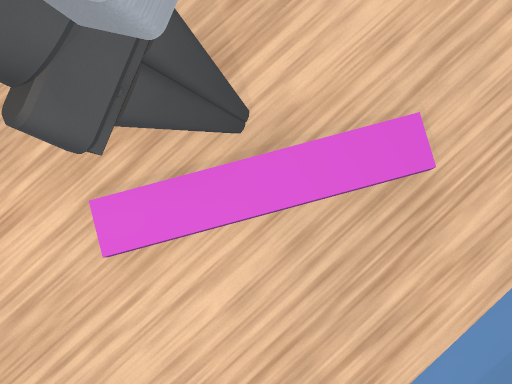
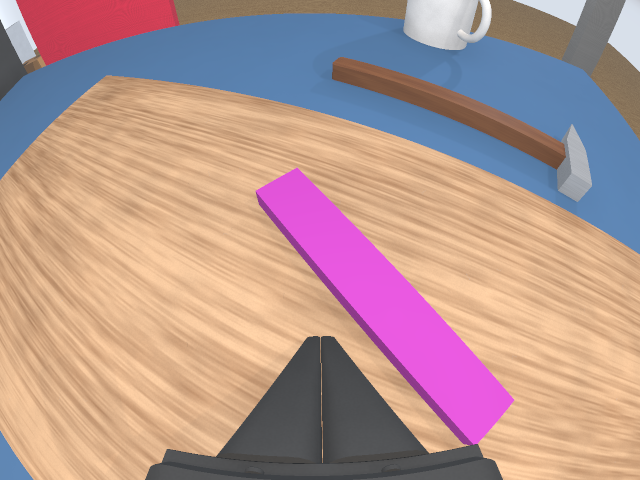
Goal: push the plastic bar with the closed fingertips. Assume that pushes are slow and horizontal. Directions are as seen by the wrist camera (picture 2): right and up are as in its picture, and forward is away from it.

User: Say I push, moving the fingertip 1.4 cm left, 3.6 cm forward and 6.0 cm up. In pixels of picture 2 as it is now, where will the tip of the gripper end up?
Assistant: (295, 209)

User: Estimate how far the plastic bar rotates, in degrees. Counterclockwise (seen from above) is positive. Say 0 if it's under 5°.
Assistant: -10
